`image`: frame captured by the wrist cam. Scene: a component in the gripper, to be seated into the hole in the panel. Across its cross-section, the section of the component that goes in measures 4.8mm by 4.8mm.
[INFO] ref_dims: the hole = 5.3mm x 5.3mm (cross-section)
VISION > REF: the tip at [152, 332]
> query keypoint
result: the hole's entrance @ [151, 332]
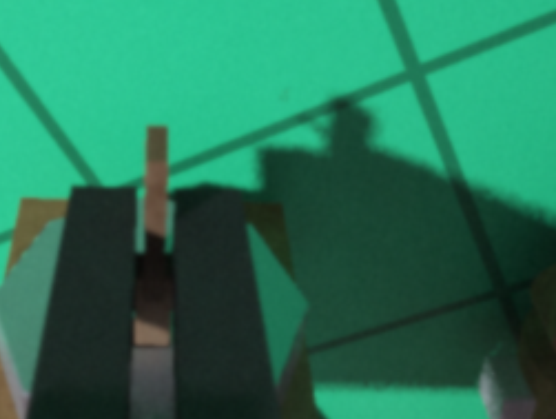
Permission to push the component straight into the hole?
Yes. It's lined up and straight, so slide it straight in.

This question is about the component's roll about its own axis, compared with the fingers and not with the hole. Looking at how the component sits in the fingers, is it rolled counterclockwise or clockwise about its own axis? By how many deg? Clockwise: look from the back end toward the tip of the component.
0°
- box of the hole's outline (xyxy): [131, 317, 170, 348]
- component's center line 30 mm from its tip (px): [156, 164]
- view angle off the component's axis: 40°
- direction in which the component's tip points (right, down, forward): [-0.01, 0.79, 0.61]

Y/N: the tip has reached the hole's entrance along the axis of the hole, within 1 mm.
yes
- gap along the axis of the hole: 0.2 mm
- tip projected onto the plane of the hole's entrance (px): [152, 332]
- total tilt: 0°
